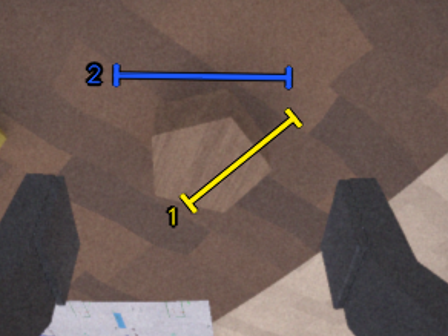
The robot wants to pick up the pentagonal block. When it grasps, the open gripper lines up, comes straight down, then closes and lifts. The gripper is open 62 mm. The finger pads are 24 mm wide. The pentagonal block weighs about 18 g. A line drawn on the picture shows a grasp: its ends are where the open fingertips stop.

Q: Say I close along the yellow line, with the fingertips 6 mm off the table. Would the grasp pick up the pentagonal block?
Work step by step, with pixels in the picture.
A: Open fingertips: [188, 203] and [293, 118]
Way in: clear.
The fingers overlap it by 14 mm from their tips.
Width at the pads: 39 mm
Once gripped, the pads press on it about 20° from head-on.
Weight: about 18 g
Center of mass: [206, 152], 14 mm horizontally from the middle of where it's gripped
The pads can hold that.
Answer: Yes
